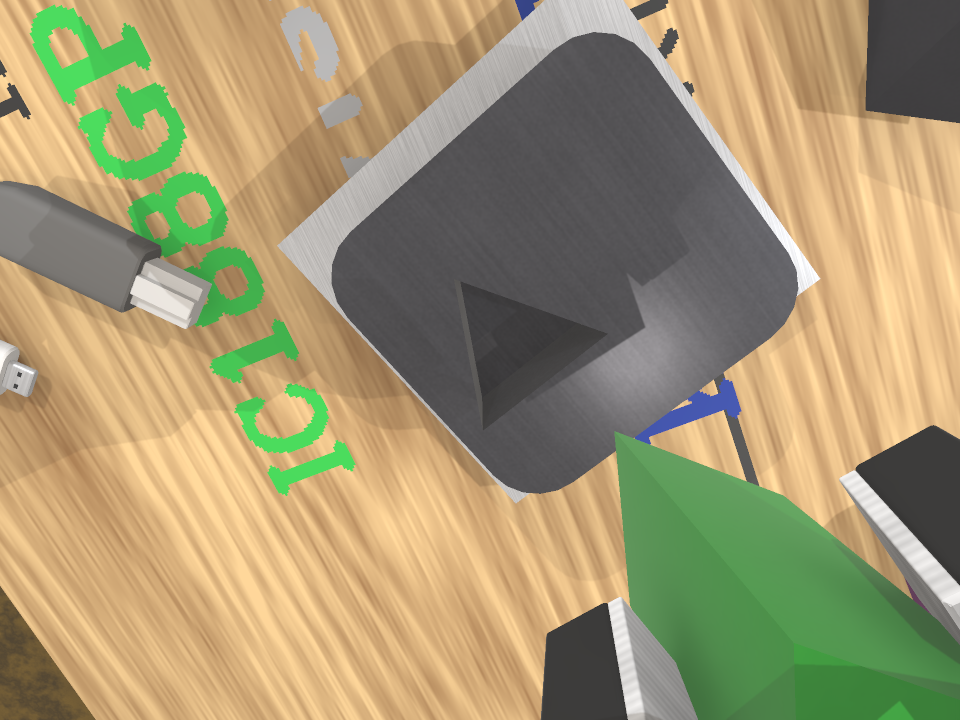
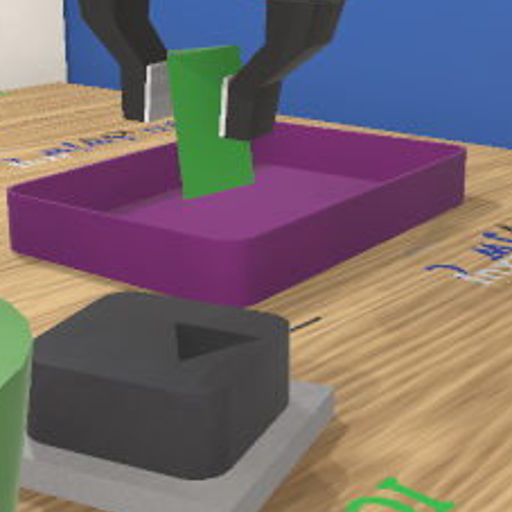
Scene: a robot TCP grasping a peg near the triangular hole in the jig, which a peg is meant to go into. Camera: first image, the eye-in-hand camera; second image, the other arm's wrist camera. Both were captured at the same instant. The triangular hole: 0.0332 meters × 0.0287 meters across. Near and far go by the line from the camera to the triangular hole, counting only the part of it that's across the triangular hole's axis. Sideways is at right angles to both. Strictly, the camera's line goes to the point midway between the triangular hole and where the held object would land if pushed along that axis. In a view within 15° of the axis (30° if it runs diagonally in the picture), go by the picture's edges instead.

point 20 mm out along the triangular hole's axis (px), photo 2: (204, 283)
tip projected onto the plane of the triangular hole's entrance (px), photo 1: (615, 399)
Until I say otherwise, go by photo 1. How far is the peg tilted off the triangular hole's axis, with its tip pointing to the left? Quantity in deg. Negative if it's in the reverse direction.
6
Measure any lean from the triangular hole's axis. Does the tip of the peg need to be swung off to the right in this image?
Yes.
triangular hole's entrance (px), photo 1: (514, 349)
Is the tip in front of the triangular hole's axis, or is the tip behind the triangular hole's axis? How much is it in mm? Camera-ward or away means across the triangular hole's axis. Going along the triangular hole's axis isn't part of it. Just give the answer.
behind, 18.0 mm
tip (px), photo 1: (676, 512)
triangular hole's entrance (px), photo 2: (205, 339)
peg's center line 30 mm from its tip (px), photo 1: (785, 644)
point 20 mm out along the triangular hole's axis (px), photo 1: (520, 382)
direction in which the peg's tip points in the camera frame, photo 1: [-0.07, -0.22, 0.97]
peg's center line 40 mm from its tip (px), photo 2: (193, 71)
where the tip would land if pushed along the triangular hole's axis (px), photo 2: (209, 313)
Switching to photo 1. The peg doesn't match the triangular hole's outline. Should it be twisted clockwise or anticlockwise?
anticlockwise
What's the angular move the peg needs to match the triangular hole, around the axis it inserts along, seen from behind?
3 degrees counterclockwise
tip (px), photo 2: (207, 188)
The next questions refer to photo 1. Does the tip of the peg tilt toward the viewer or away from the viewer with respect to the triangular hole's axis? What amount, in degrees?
away, 2°
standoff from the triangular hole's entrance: 45.6 mm
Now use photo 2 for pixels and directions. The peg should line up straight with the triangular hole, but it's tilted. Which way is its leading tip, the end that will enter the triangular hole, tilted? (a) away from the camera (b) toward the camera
b
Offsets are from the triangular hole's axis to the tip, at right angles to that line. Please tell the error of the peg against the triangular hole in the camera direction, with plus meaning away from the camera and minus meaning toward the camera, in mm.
+23.7 mm
